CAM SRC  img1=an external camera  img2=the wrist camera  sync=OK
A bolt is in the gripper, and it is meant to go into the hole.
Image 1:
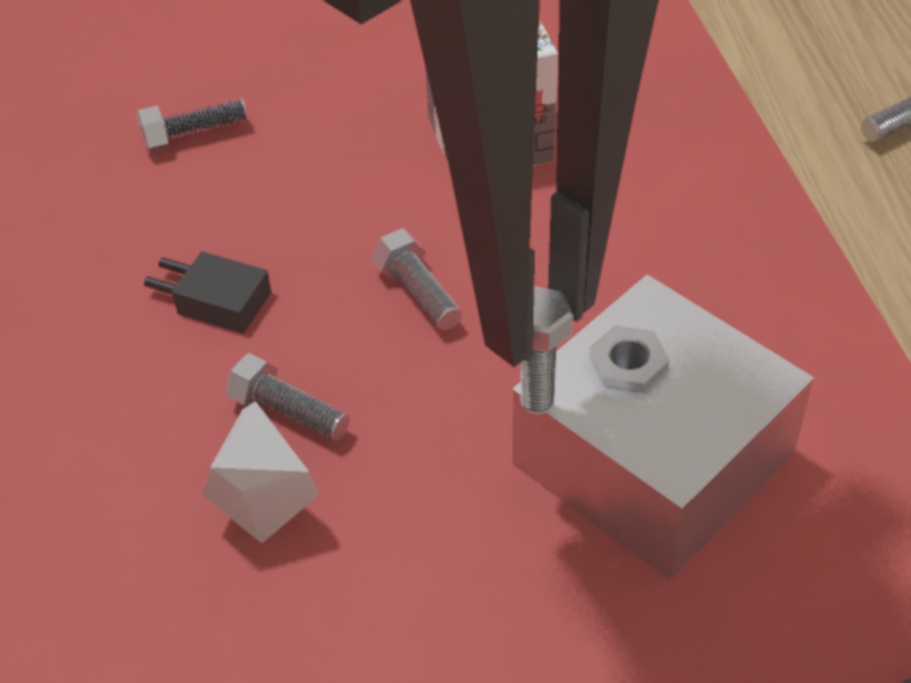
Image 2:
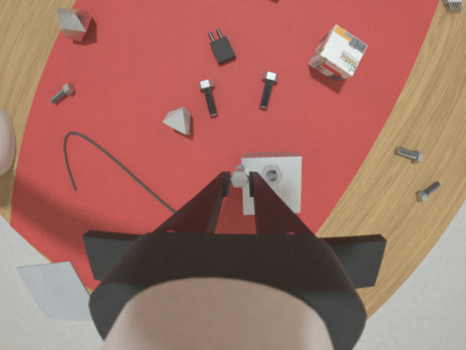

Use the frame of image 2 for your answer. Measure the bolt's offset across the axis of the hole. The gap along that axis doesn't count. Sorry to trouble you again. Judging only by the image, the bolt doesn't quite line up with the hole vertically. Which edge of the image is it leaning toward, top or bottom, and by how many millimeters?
Top, 5.1 mm

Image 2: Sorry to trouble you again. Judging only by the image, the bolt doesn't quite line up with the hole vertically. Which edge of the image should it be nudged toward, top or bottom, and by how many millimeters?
Bottom, 5.1 mm

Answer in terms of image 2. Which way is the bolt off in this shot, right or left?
It's off to the left.
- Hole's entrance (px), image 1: (629, 353)
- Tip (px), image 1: (537, 401)
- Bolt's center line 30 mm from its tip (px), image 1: (539, 314)
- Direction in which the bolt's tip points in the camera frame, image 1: [0.03, 0.66, 0.75]
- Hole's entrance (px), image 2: (271, 175)
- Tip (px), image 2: (240, 169)
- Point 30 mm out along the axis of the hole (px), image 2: (275, 185)
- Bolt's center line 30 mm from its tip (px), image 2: (239, 178)
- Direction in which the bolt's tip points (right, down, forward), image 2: [0.05, -0.24, 0.97]
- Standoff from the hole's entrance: 0.2 mm
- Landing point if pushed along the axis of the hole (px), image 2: (240, 169)
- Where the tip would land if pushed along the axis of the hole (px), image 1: (537, 402)
